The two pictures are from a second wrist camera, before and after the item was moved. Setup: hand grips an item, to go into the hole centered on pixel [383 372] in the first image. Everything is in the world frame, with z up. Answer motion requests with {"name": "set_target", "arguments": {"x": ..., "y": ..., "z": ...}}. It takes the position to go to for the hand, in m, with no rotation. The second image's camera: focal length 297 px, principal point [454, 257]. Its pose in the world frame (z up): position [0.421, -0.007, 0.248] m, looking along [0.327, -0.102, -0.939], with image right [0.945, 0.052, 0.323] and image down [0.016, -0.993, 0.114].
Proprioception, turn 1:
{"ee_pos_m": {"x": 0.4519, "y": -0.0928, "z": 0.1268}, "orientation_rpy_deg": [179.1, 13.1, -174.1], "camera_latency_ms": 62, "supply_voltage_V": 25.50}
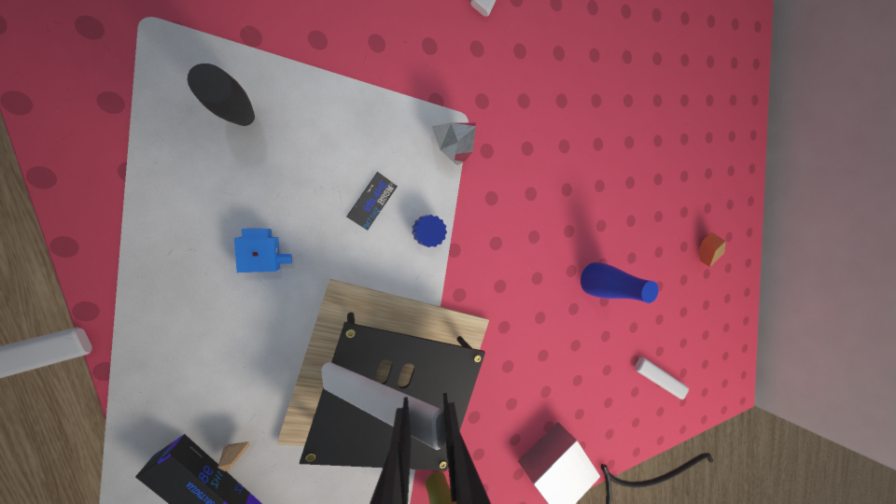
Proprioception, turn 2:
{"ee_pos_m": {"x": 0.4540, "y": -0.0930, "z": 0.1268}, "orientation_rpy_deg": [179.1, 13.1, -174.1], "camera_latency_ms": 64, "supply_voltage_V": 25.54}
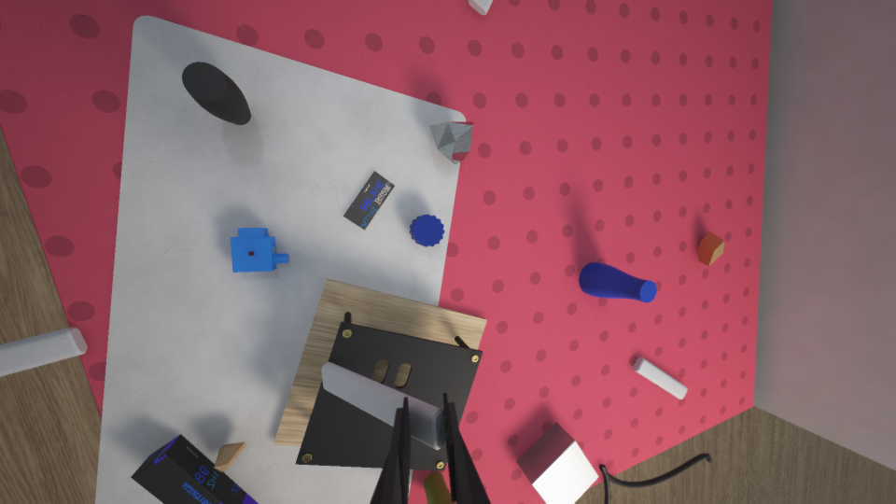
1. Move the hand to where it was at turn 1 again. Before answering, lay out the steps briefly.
Now at {"x": 0.4540, "y": -0.0930, "z": 0.1268}
Move by {"x": -0.0021, "y": 0.0002, "z": 0.0000}
x: 0.4540 - 0.0021 = 0.4519
y: -0.0930 + 0.0002 = -0.0928
z: 0.1268 + 0.0000 = 0.1268
Answer: {"name": "set_target", "arguments": {"x": 0.4519, "y": -0.0928, "z": 0.1268}}
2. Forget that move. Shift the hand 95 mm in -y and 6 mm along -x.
{"name": "set_target", "arguments": {"x": 0.4480, "y": -0.1880, "z": 0.1268}}
